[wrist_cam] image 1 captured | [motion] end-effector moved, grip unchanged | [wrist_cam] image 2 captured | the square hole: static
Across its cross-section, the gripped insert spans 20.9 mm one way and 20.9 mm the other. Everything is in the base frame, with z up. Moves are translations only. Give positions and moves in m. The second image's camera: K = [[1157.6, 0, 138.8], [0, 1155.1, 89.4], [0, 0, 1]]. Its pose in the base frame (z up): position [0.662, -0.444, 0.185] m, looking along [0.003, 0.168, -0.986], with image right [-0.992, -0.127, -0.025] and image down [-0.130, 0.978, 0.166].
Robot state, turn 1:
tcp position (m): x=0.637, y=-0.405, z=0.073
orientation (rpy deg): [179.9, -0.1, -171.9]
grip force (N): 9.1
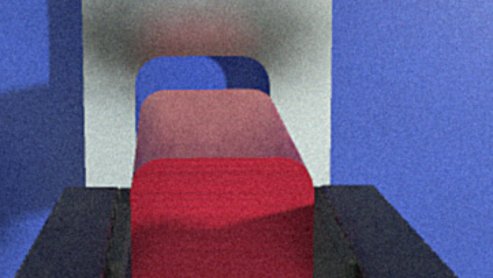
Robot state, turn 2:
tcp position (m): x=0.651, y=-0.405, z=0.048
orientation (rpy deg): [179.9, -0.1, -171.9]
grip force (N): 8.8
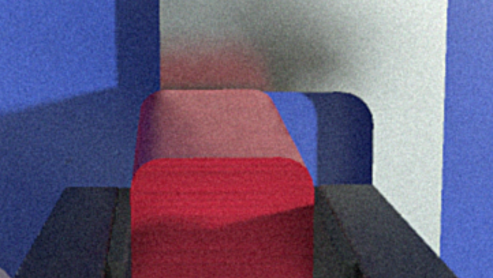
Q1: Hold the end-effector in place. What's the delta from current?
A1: x=0.000, y=0.000, z=0.000

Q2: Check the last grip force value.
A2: 8.8 N

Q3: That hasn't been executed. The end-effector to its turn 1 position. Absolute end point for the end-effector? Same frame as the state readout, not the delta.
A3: x=0.637, y=-0.405, z=0.073
